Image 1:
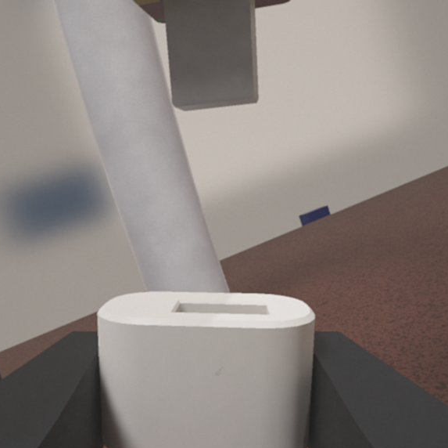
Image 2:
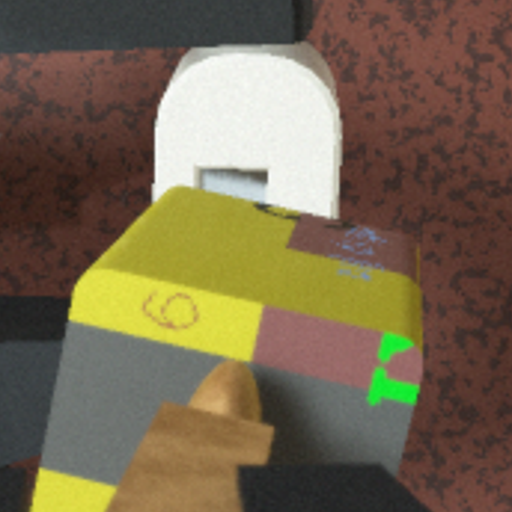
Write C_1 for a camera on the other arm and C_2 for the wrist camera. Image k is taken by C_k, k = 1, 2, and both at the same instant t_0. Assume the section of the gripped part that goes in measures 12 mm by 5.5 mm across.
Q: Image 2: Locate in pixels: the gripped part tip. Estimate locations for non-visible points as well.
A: (276, 304)
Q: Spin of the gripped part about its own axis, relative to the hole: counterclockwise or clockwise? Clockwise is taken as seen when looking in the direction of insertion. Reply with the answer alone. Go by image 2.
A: clockwise
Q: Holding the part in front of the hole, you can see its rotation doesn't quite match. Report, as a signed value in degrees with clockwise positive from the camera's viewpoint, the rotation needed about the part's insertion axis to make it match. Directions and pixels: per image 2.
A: -10 degrees
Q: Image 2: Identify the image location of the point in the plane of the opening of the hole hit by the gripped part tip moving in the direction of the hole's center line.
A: (279, 222)
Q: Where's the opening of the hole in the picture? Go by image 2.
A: (230, 234)
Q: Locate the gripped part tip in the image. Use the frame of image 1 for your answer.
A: (216, 105)
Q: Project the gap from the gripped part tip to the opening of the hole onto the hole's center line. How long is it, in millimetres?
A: 30 mm
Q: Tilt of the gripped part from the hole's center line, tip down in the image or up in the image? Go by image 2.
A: down
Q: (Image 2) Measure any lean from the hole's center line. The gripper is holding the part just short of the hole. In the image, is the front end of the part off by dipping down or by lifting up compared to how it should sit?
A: down
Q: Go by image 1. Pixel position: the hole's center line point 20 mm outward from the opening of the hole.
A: (224, 168)
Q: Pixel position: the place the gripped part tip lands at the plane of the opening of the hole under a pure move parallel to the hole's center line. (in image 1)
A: (214, 299)
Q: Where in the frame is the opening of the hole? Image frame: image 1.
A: (222, 307)
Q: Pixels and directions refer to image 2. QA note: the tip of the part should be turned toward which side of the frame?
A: Left
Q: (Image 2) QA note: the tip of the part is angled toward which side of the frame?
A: Right
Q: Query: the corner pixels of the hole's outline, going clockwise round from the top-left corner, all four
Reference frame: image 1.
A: (180, 300), (267, 302), (270, 314), (173, 311)
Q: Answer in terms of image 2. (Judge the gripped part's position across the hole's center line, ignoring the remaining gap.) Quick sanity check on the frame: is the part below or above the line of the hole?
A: Above
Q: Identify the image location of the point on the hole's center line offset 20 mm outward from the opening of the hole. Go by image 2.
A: (222, 288)
